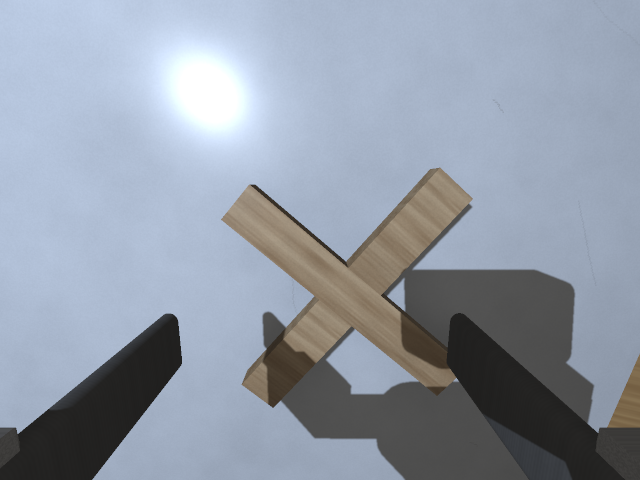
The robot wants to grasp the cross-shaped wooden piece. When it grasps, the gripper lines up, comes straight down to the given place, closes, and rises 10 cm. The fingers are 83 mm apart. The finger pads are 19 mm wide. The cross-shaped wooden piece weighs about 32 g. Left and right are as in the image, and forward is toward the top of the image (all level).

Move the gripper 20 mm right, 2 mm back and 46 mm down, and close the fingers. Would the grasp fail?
No.
